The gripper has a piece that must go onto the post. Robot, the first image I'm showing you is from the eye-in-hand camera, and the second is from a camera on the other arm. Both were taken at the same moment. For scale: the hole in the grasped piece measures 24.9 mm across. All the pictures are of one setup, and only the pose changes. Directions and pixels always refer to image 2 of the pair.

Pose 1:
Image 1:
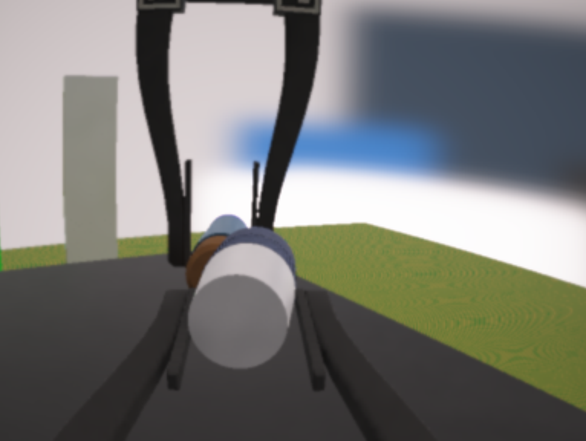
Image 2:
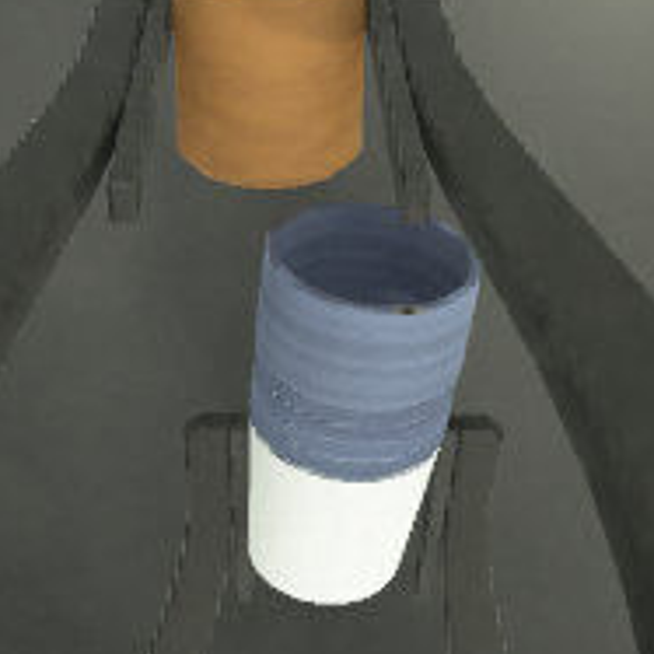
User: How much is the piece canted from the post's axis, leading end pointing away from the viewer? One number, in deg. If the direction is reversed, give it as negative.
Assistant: -3
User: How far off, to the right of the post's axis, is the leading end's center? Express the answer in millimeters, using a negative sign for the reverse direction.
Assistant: 13.5
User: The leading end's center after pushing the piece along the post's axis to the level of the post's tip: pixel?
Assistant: (377, 174)

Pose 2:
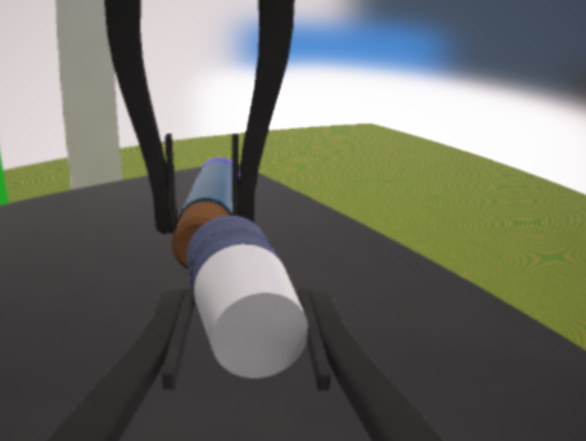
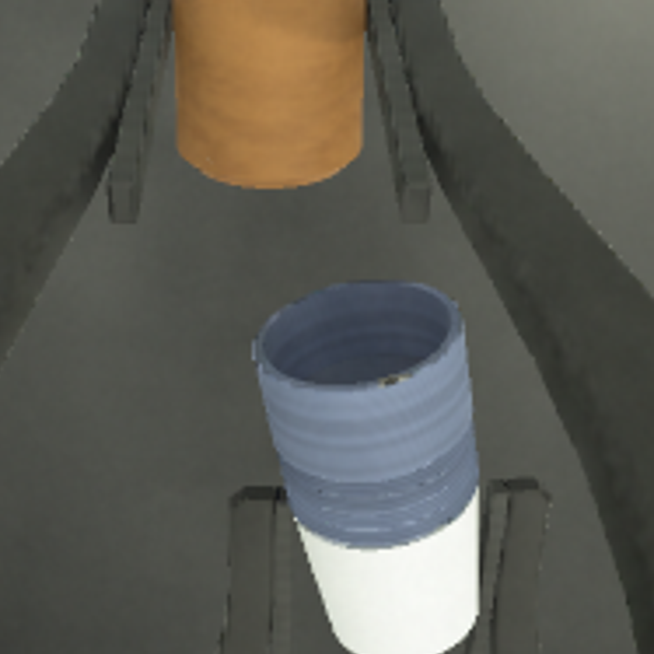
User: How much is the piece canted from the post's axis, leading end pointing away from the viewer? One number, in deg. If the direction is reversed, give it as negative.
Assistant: 0
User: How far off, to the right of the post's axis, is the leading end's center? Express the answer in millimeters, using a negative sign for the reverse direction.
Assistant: 11.7
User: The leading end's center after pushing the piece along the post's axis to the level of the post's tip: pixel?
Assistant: (362, 174)
